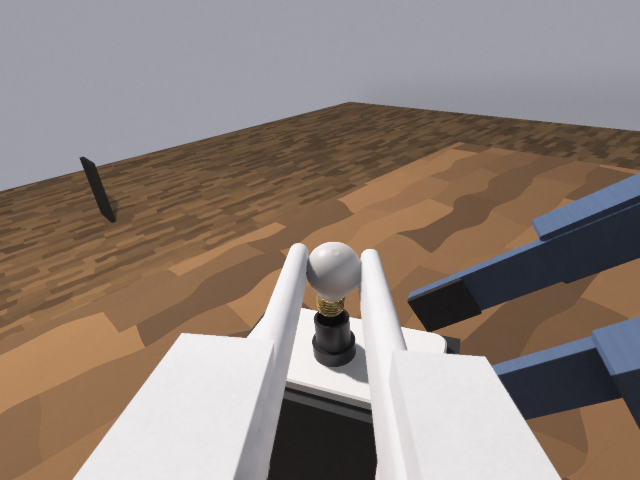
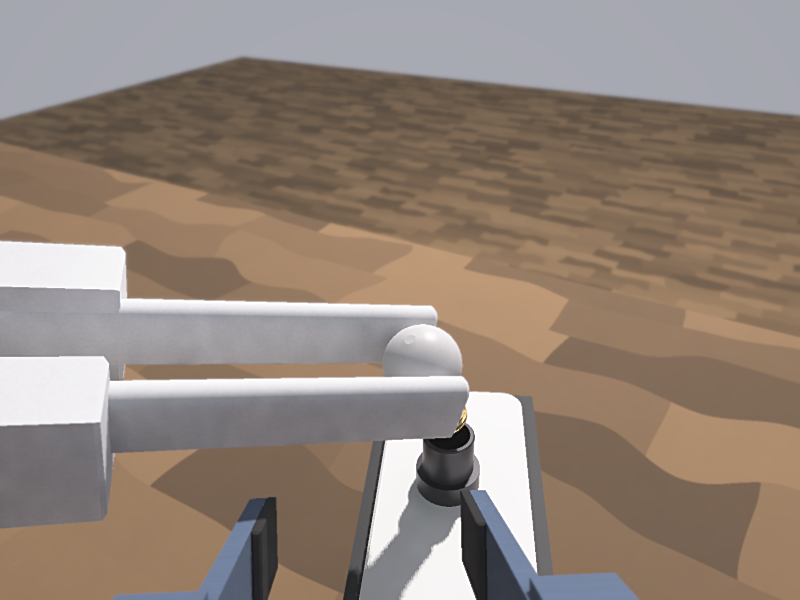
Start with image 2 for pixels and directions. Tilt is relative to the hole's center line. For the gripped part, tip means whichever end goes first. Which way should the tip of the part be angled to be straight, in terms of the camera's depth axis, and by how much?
Toward the camera, 14°
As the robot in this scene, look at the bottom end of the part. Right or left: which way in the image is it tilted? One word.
right
